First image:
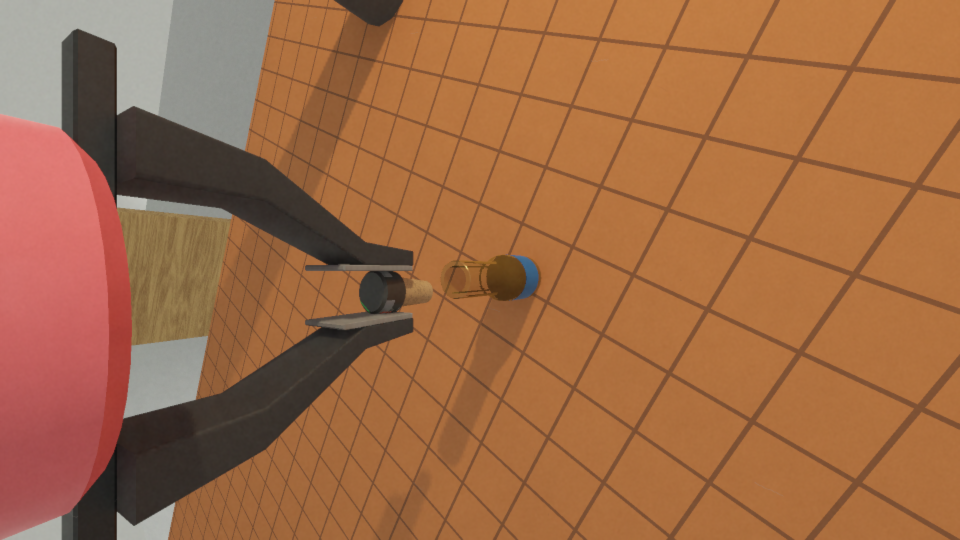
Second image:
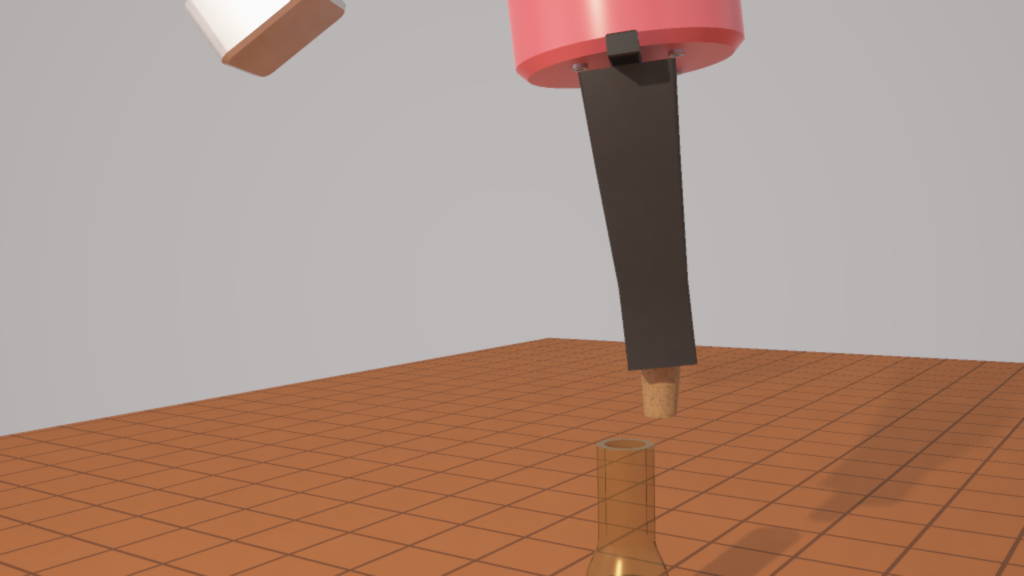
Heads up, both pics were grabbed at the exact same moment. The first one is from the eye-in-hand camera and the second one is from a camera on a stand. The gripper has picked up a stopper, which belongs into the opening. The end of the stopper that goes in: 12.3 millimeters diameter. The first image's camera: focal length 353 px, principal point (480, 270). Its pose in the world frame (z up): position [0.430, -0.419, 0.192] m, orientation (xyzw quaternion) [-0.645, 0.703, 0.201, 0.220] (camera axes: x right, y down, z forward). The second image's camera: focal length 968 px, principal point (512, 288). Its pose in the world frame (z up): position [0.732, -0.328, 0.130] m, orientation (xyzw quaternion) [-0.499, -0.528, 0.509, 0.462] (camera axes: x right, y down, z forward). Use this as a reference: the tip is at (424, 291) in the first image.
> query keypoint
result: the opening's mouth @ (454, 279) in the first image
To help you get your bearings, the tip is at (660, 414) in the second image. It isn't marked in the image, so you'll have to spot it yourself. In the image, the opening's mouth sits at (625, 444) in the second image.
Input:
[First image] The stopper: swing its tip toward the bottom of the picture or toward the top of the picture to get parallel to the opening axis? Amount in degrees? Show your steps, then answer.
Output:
Tip at (424, 291)
20 mm back along its center line: (390, 292)
If it were straight, that would be at (390, 294)
The difference has a component of 2.4 px toward the top of the picture
At about 2.44 px/mm, that's 2.4 / 2.44 = 1.0 mm
Its tail end leans asin(1.0 / 20) = 3° that way, so its tip points toward the bottom of the picture
=> 3 degrees up
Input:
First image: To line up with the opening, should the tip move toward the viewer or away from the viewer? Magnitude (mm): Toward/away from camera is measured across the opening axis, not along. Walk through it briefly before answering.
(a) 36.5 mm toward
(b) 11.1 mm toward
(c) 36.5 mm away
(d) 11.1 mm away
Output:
The first image: tip at (424, 291), opening at (454, 279)
The second image: tip at (660, 414), opening at (625, 444)
Let g be the gap along the axis, d the offset away from the first image's camera, and s the offset downward in the first image
s ≈ 4.8 mm
In the first image it looks 13.8 mm out along the axis: 0.63 g + 0.78 d - 0.02 s = 13.8
In the second image it looks 9.2 mm out along the axis: 0.98 g + 0.21 s = 9.2
Solving: g = 8.4 mm, d = 11.1 mm
=> b
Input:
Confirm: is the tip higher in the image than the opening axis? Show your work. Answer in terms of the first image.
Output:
Tip at (424, 291), opening at (454, 279)
Gap along the axis ≈ 8.3 mm
Pushed straight in, it lands at (437, 291)
Its miss has a component of 10.4 px toward the bottom of the picture
Scale that way ≈ 2.14 px/mm
Offset = 10.4 / 2.14 = 4.9 mm
=> no
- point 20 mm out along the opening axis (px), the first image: (424, 280)
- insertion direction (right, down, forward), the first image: [0.57, 0.00, 0.82]
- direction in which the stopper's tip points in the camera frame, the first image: [0.58, 0.05, 0.81]
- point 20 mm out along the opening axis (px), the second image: (624, 379)
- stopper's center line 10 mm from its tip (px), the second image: (660, 382)
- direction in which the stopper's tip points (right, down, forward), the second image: [0.02, 0.99, 0.10]
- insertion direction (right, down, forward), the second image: [0.02, 1.00, 0.05]
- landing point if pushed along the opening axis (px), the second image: (660, 440)
